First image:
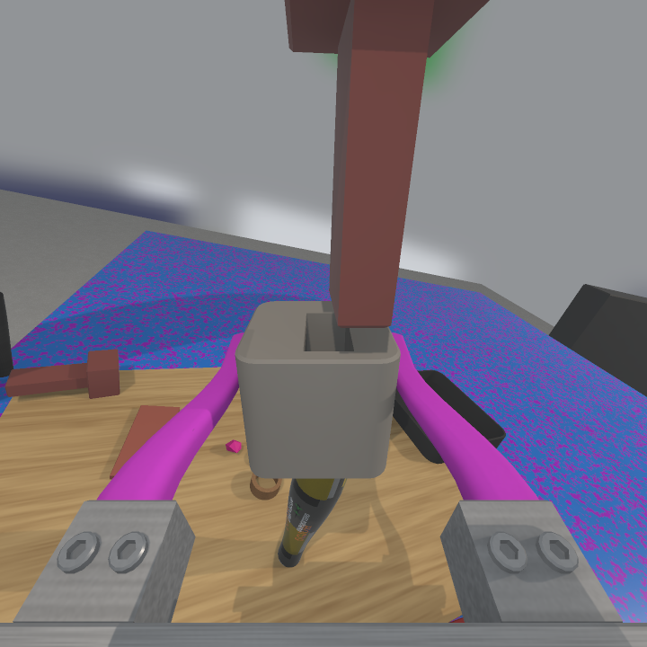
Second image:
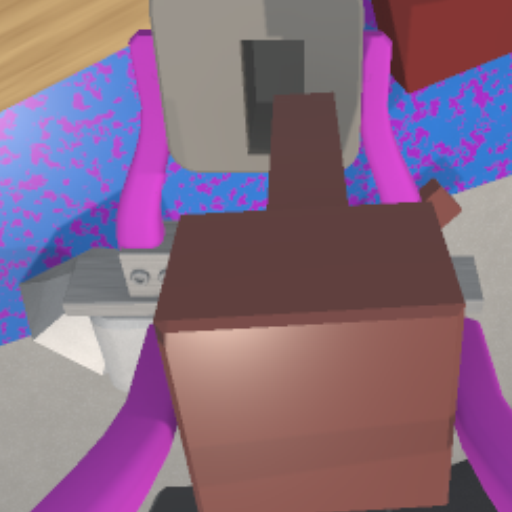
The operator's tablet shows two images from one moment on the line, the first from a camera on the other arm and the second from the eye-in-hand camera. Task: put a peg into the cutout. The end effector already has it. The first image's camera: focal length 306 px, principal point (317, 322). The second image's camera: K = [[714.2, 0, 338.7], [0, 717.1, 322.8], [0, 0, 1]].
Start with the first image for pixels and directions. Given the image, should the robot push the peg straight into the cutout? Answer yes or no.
No. Turn the peg 3° clockwise, as seen from its back end. Move the peg 8.1 mm left and 6.7 mm farther from the camera. Then push it straight in.
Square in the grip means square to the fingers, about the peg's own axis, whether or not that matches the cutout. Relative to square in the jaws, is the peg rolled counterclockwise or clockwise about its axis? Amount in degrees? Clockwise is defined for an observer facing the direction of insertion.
counterclockwise, 3°
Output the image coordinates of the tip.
(355, 309)
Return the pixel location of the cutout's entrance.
(327, 329)
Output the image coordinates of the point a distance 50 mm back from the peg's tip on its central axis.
(372, 86)
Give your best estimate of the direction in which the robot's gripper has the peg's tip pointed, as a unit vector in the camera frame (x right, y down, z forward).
[-0.02, 0.91, 0.42]
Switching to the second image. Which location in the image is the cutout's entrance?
(274, 100)
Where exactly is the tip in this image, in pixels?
(307, 148)
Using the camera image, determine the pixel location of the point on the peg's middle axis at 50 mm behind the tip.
(312, 270)
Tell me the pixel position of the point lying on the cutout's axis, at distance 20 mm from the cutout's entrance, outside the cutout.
(270, 135)
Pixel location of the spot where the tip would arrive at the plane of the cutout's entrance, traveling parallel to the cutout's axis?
(307, 130)
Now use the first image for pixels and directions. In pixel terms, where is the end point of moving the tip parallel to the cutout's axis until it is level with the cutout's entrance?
(353, 340)
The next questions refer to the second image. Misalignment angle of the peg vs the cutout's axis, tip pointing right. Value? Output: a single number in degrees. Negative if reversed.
-1
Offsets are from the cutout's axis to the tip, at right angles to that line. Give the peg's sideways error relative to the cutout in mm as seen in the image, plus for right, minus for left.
+8.1 mm
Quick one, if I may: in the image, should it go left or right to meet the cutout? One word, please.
left
